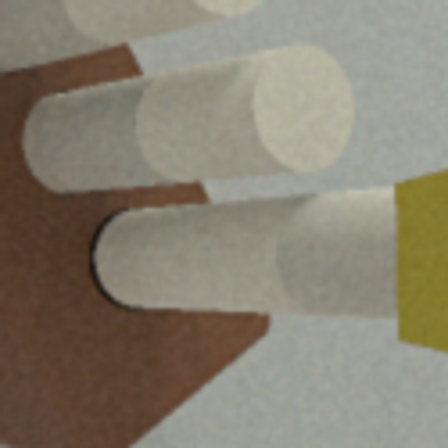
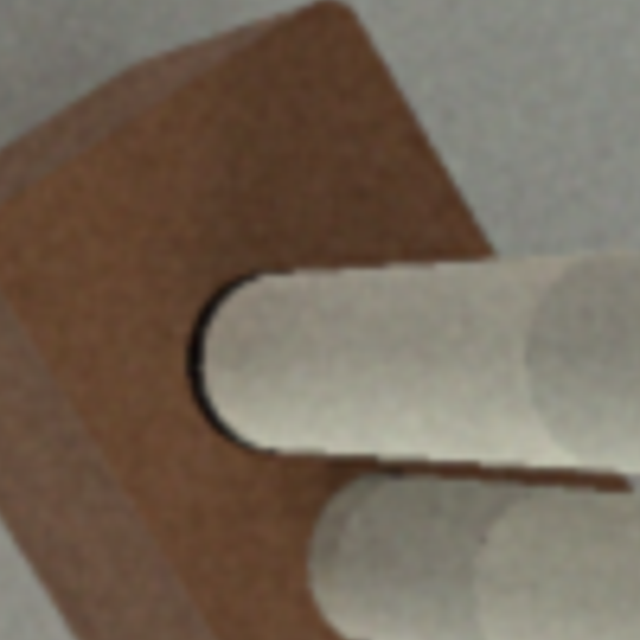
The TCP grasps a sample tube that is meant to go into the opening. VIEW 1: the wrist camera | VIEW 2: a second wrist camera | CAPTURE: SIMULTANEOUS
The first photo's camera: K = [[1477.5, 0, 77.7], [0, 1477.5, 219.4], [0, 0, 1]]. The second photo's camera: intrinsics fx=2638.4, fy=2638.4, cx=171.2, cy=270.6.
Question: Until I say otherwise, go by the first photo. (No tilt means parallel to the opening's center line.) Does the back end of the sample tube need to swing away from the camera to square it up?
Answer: Yes
